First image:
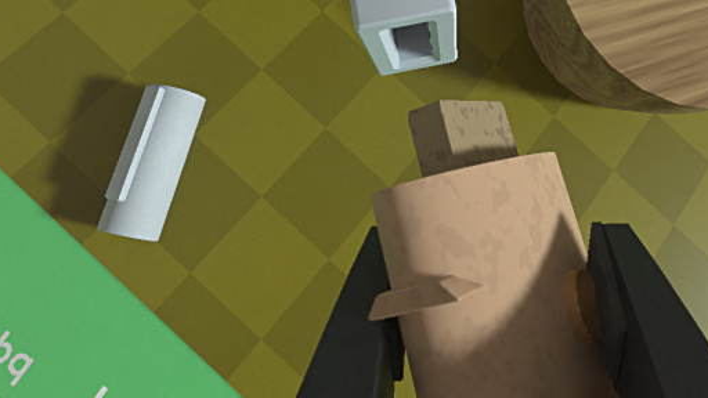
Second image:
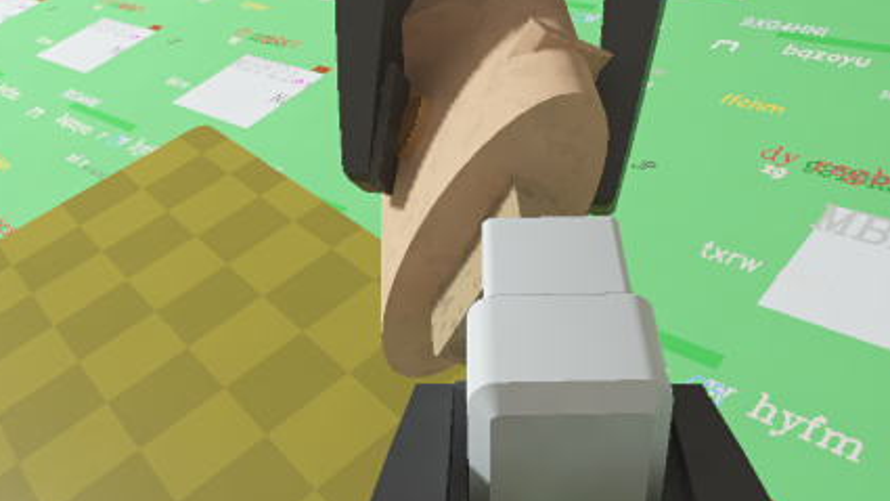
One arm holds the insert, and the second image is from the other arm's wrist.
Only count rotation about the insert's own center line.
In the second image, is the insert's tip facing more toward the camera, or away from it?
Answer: toward

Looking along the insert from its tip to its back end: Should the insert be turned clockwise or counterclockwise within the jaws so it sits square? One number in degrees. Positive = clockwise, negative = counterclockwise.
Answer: -28.4

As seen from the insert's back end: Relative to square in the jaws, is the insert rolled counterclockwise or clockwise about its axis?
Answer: counterclockwise
